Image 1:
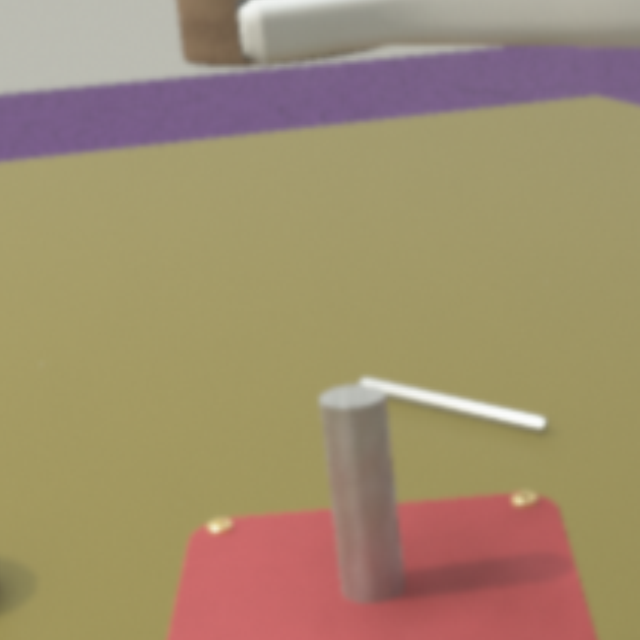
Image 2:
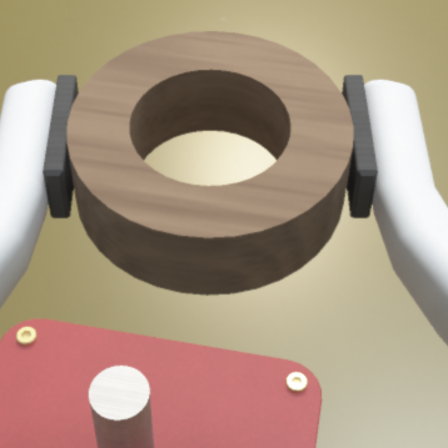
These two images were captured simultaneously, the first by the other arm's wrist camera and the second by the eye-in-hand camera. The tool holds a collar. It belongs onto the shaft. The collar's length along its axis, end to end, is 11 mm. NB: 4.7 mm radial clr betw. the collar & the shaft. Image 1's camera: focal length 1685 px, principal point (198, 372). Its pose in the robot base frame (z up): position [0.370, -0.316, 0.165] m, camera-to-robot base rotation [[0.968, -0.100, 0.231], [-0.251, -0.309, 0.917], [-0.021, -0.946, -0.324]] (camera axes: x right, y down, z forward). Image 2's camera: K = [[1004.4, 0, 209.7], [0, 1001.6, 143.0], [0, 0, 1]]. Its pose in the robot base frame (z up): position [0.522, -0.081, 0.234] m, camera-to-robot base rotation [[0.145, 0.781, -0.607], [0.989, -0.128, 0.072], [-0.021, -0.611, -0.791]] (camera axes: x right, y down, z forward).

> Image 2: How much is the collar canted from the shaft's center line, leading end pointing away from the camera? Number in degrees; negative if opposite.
1
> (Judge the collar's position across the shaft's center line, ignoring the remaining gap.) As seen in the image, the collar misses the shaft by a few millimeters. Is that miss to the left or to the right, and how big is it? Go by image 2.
To the right, 15.0 mm
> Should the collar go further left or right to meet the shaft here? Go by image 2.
left
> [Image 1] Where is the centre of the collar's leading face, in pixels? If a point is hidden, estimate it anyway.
(296, 46)
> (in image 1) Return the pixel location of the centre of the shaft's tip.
(352, 396)
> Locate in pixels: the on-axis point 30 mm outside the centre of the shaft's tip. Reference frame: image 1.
(331, 203)
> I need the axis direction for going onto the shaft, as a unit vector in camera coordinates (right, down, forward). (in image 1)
[0.13, 0.94, 0.31]
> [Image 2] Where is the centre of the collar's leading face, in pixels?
(210, 185)
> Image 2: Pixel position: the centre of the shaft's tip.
(119, 392)
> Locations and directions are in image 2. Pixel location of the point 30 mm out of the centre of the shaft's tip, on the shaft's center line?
(105, 284)
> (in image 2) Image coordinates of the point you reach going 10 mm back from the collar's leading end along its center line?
(210, 131)
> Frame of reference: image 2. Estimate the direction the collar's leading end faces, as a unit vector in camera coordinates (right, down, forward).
[0.00, 0.68, 0.73]
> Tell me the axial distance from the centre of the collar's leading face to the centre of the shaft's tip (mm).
51.2
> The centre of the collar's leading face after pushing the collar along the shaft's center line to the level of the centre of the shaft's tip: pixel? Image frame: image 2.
(210, 390)
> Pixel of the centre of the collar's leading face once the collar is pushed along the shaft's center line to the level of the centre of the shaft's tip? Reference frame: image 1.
(332, 366)
